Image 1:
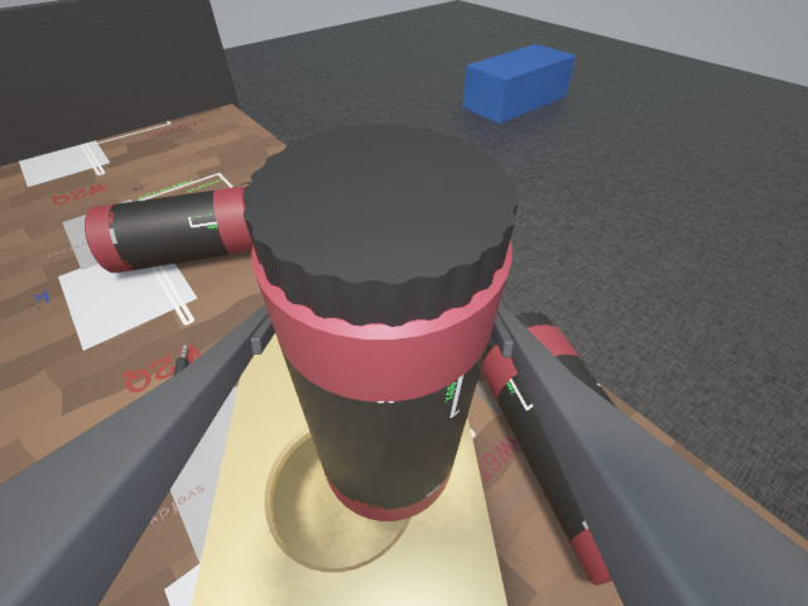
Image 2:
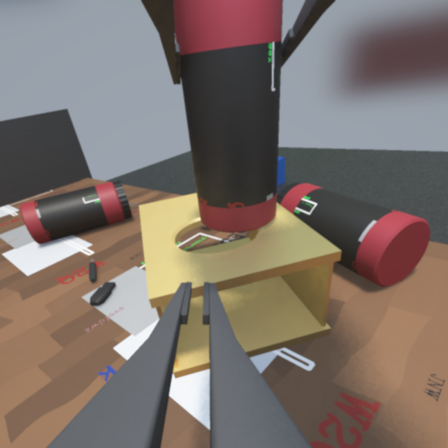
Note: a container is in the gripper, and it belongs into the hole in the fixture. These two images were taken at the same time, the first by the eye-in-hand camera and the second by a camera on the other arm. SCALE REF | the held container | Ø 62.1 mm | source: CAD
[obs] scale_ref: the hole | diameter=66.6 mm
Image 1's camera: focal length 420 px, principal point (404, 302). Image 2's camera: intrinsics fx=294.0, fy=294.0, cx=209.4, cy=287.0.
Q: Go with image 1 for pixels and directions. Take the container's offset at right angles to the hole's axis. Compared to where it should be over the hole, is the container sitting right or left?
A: right
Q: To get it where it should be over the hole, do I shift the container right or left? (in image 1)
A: left
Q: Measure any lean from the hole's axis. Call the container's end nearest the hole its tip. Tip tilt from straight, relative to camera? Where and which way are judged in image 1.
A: 2° away from the camera.
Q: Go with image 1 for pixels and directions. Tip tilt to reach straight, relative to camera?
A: 2° toward the camera.
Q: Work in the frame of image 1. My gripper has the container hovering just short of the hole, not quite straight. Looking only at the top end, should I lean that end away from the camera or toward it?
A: Away from the camera.
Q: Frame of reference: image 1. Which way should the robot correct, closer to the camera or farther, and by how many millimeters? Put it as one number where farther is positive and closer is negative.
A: -8.2 mm
